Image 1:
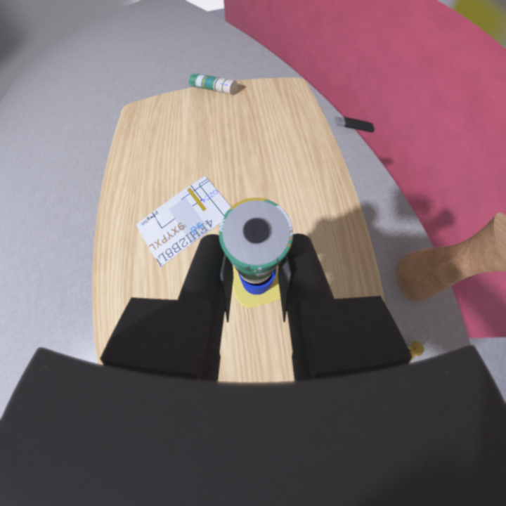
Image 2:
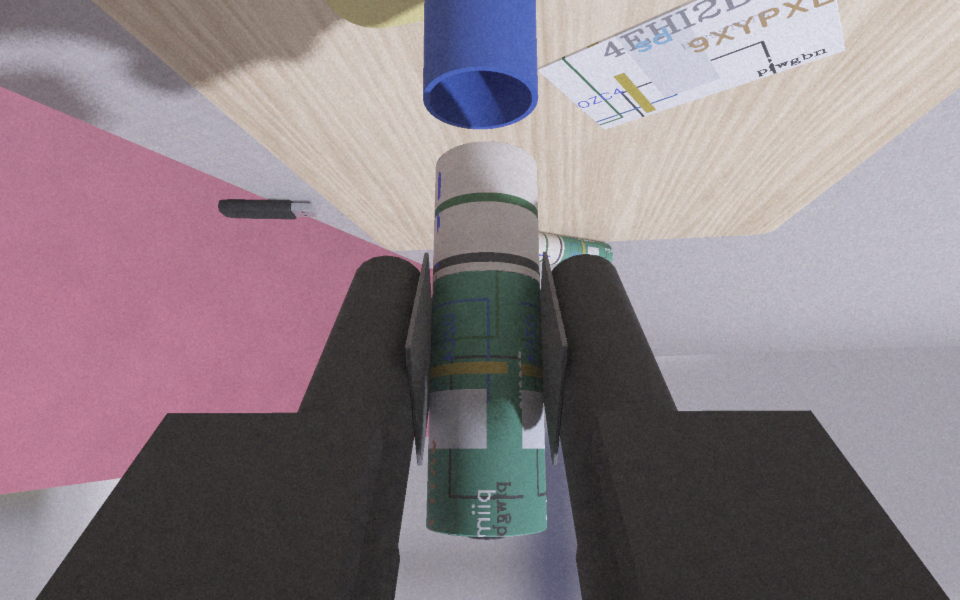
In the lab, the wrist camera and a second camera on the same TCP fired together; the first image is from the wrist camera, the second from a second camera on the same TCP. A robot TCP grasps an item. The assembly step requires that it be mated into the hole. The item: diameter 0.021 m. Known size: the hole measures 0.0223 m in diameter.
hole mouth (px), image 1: [257, 268]
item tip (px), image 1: [255, 265]
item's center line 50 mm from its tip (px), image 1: [255, 246]
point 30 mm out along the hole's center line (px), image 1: [257, 256]
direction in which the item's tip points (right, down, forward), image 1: [0.01, 0.19, 0.98]
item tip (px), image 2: [486, 167]
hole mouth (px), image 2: [480, 101]
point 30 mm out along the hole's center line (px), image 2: [481, 235]
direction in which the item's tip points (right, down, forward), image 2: [0.00, -0.96, 0.27]
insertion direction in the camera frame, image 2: [0.00, -0.98, 0.18]
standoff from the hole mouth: 16 mm
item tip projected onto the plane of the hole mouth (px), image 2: [485, 98]
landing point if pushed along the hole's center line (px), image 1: [255, 270]

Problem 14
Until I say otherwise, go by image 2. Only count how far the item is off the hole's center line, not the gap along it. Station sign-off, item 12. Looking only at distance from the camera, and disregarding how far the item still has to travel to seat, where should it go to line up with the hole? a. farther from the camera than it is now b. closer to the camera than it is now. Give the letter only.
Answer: a

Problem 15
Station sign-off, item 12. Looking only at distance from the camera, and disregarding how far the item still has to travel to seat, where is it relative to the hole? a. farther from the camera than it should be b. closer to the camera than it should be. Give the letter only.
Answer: b

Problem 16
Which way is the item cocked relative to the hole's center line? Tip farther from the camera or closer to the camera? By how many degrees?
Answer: farther, 5 degrees

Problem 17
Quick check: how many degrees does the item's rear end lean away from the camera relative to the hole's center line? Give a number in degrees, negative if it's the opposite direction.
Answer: -5

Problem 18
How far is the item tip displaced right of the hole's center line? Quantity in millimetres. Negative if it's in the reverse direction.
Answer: 1
